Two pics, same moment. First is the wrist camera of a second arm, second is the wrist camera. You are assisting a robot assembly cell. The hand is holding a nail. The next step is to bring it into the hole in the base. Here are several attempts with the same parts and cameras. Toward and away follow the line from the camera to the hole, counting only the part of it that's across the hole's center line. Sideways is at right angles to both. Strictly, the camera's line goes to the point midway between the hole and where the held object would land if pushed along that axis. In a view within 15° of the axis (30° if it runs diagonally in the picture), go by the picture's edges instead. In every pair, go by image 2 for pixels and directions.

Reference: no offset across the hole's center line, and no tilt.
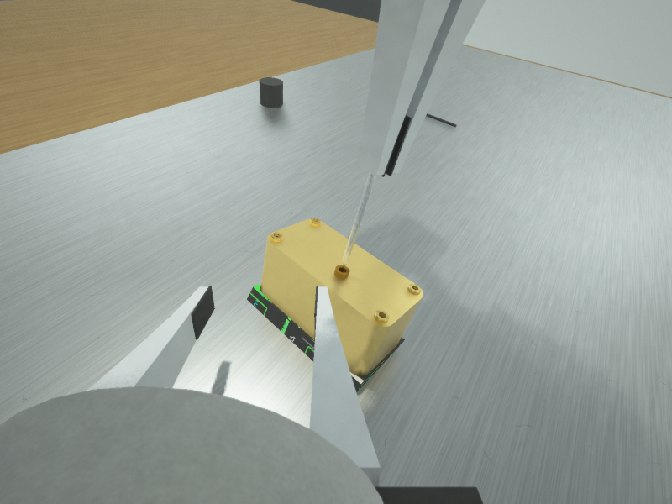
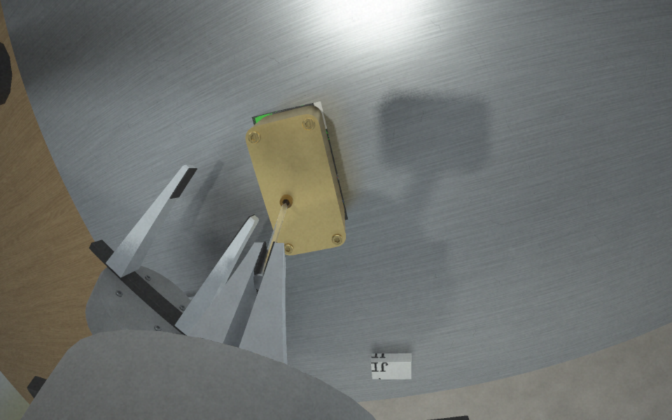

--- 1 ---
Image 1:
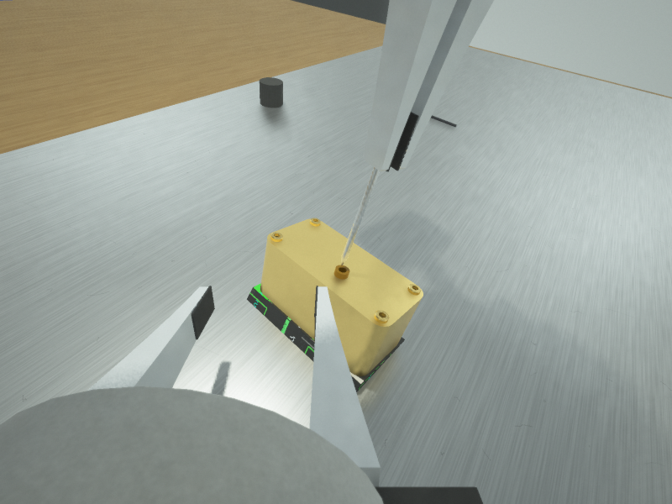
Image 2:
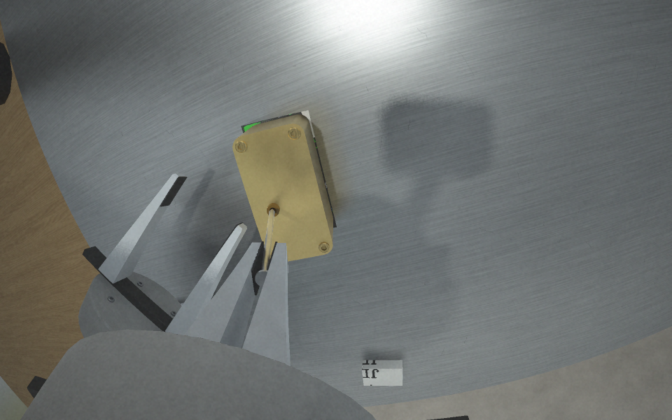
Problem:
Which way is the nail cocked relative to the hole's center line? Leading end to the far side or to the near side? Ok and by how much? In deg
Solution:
Far side, 6°

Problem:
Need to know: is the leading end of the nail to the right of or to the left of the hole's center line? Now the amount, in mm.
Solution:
Left, 0.6 mm
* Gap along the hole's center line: 1.3 mm

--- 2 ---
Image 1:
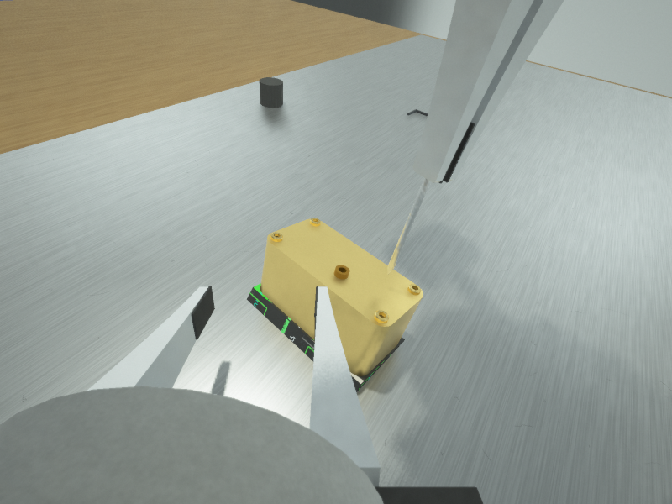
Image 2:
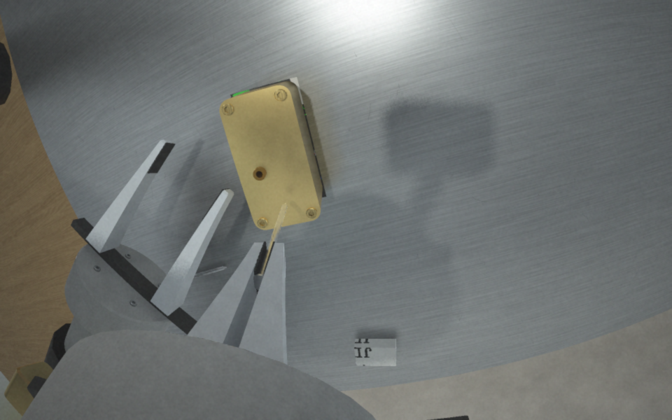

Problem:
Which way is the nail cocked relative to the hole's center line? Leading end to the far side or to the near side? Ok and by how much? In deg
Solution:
0°

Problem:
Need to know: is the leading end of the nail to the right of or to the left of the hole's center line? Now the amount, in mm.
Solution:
Right, 20.5 mm
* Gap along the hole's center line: 5.0 mm

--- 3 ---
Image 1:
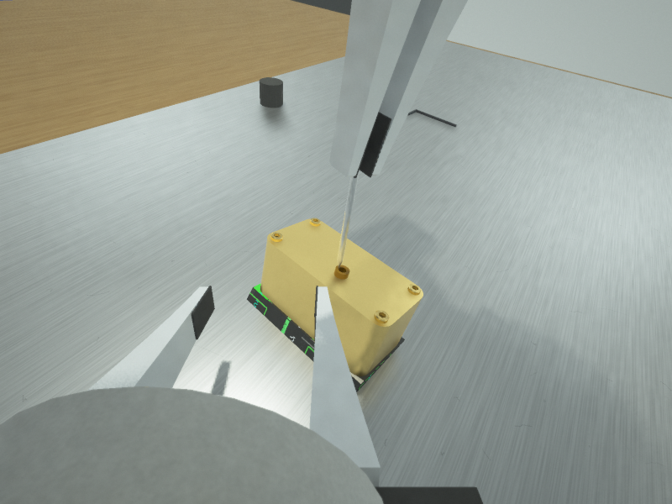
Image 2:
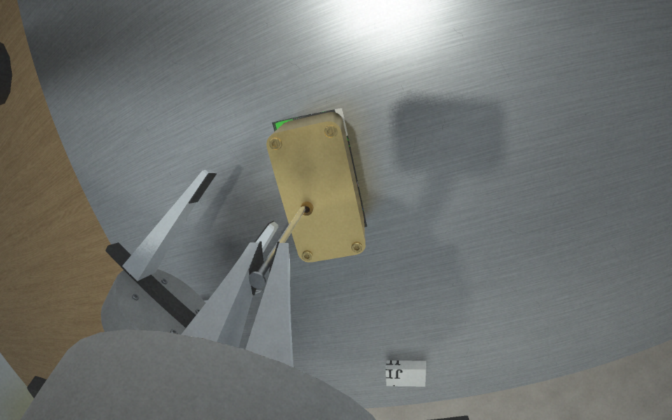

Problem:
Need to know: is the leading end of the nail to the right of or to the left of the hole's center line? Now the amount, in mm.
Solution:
Left, 1.5 mm
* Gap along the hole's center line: 0.2 mm

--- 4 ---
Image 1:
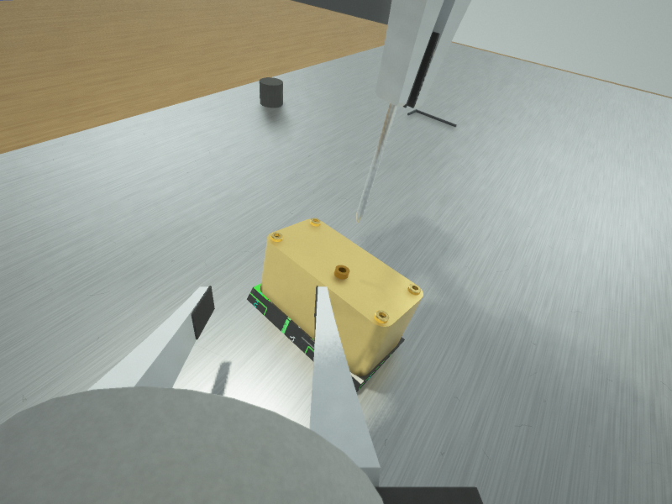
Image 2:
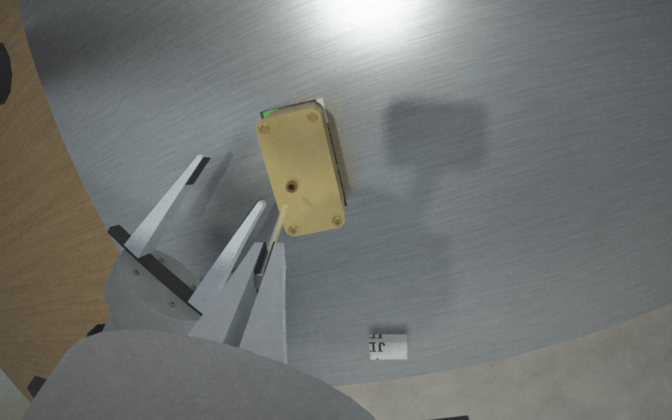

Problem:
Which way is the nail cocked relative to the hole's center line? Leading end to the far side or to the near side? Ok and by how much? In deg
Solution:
0°
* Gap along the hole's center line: 27.2 mm

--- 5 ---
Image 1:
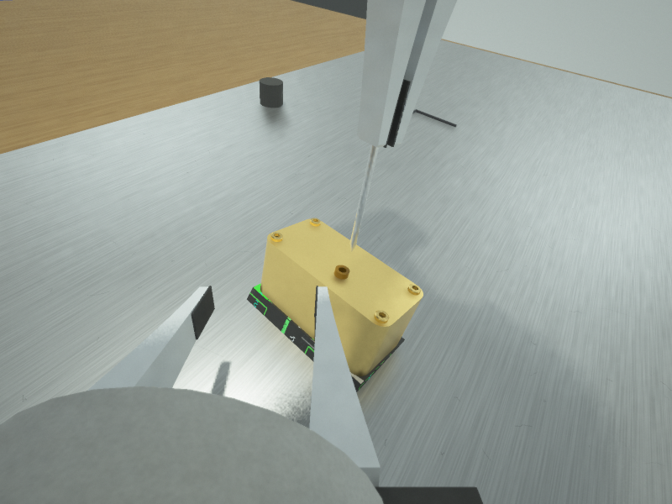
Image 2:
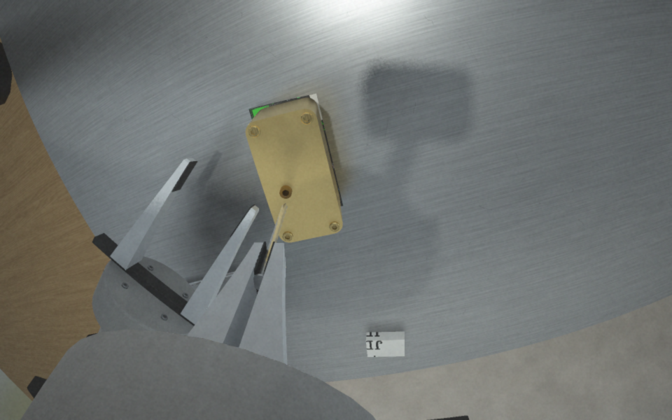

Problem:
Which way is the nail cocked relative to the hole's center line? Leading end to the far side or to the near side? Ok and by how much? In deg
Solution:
Far side, 3°

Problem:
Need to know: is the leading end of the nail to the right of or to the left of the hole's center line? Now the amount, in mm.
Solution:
Right, 1.2 mm
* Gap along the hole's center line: 11.7 mm
